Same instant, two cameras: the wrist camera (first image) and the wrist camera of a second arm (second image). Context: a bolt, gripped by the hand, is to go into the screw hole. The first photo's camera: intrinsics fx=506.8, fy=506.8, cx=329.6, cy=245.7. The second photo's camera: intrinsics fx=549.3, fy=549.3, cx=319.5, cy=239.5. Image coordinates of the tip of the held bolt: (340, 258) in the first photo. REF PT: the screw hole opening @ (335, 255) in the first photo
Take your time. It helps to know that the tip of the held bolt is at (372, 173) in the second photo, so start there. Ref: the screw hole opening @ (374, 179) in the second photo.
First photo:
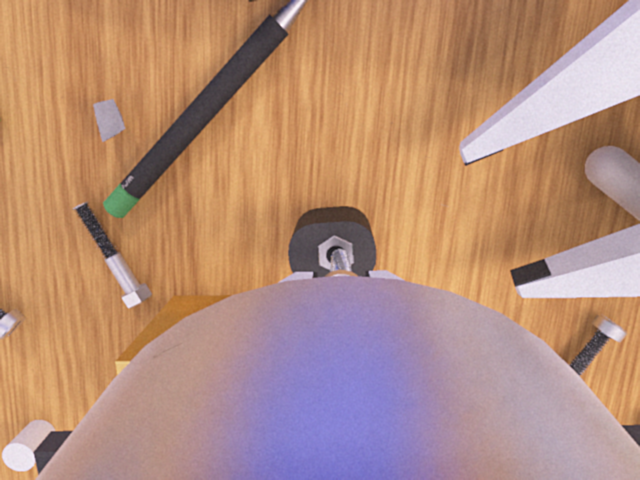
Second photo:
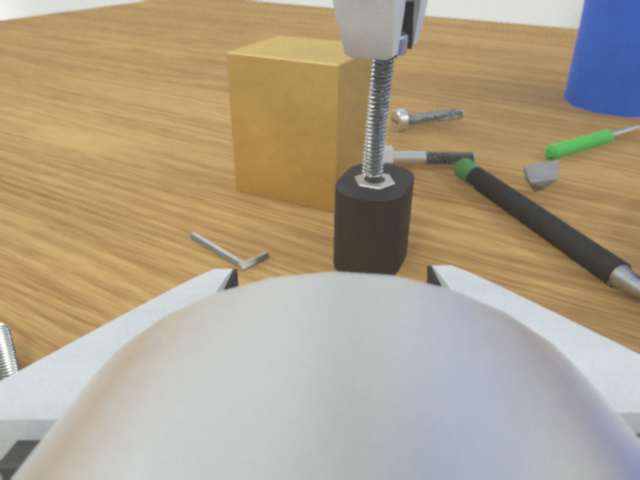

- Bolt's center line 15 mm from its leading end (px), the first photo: (340, 267)
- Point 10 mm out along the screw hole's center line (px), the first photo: (335, 262)
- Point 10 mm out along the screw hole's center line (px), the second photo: (376, 155)
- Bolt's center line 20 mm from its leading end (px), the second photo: (377, 123)
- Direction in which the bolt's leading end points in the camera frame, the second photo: [-0.04, 0.86, 0.51]
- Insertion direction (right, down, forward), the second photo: [-0.01, 0.87, 0.50]
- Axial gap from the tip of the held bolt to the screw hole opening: 2.9 mm
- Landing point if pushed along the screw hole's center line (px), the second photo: (371, 180)
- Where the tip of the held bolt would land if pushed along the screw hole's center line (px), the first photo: (340, 256)
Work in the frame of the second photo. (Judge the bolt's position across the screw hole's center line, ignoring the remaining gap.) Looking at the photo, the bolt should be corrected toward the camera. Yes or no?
No
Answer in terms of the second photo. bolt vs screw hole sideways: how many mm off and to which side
1.1 mm, left
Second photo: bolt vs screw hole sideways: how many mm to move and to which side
1.1 mm, right
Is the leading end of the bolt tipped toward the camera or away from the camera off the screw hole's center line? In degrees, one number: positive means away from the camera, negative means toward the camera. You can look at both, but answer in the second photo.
+1
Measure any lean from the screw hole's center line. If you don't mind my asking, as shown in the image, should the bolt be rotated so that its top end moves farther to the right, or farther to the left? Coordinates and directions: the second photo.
Its top end should move 2° farther to the left.
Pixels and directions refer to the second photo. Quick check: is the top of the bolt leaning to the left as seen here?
No.
